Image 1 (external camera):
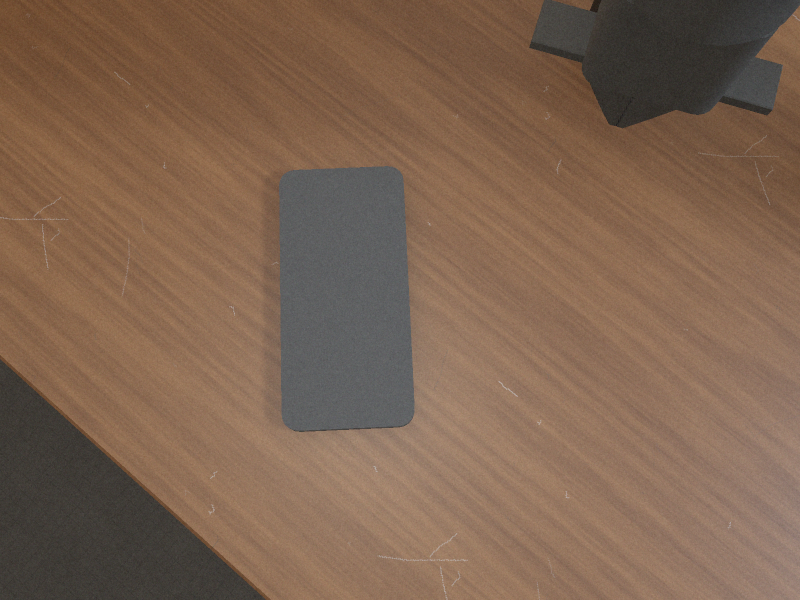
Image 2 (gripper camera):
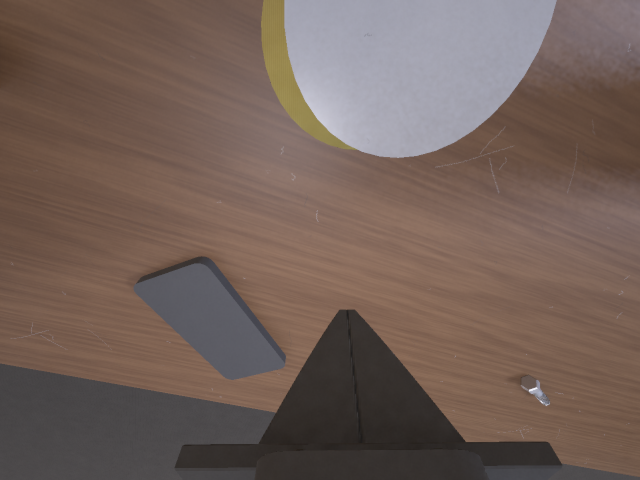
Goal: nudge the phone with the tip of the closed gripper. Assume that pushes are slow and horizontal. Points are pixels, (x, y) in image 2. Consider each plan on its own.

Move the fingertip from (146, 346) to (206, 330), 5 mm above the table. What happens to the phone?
It slides along with almost no turn.

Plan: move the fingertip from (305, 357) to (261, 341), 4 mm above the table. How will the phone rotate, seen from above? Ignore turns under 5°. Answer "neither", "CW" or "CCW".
CW

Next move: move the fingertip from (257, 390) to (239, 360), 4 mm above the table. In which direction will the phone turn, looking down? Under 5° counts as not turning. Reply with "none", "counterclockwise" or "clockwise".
none

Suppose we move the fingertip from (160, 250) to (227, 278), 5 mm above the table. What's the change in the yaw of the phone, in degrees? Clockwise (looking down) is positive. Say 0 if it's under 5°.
19

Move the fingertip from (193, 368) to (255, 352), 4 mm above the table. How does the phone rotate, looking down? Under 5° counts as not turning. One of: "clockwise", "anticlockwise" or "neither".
anticlockwise

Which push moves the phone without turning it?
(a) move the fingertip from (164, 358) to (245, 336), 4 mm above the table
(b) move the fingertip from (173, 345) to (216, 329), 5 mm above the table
(b)

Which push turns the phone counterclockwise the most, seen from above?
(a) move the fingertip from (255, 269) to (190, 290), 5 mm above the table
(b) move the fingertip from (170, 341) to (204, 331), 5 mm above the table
(a)

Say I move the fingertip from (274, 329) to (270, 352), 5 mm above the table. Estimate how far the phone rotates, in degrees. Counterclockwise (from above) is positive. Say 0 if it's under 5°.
-10

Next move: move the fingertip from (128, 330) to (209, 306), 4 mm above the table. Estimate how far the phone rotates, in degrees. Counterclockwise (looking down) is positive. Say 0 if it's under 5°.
-29
